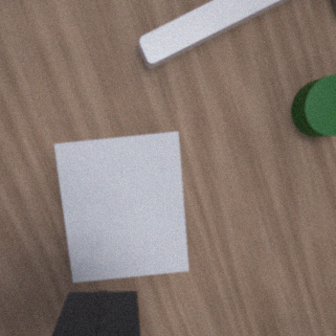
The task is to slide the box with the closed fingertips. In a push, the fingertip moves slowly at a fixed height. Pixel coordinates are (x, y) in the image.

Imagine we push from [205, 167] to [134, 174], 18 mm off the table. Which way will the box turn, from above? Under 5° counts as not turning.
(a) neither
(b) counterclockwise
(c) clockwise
b
